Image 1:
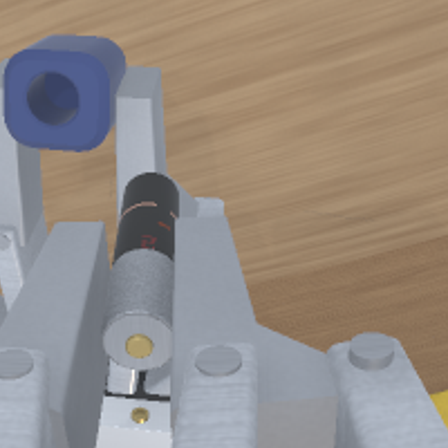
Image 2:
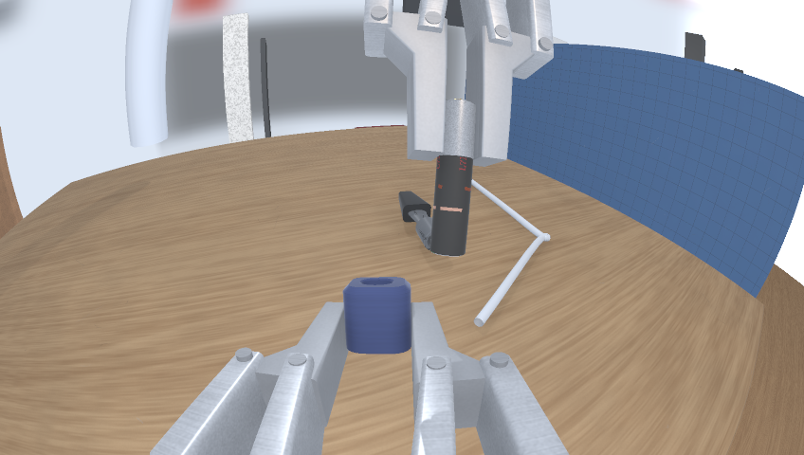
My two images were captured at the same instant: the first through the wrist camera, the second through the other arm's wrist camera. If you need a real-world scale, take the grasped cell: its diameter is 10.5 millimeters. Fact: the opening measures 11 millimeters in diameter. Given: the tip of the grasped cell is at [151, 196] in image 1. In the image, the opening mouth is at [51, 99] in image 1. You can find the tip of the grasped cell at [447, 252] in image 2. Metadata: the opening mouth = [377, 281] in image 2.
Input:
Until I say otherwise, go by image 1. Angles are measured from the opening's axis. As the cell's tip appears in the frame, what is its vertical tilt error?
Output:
Tip tilted up
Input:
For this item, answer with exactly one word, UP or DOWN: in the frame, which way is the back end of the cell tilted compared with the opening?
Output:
DOWN
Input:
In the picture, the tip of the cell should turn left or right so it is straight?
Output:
right
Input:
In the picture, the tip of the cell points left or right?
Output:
left
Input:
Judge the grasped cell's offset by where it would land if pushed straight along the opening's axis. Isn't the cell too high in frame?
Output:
No
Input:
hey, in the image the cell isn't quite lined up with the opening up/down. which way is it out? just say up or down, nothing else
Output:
down
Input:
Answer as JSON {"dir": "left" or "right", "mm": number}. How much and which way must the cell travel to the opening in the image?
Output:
{"dir": "left", "mm": 22}
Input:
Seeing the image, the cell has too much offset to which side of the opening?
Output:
The right
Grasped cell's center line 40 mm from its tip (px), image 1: [140, 325]
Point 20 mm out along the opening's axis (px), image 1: [22, 126]
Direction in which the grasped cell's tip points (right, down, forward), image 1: [-0.01, -0.25, 0.97]
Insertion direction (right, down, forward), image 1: [0.08, -0.16, 0.98]
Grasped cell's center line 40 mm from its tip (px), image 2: [457, 116]
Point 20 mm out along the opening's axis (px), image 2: [375, 223]
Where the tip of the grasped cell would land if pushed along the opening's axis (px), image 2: [447, 289]
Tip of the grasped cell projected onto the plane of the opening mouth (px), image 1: [158, 176]
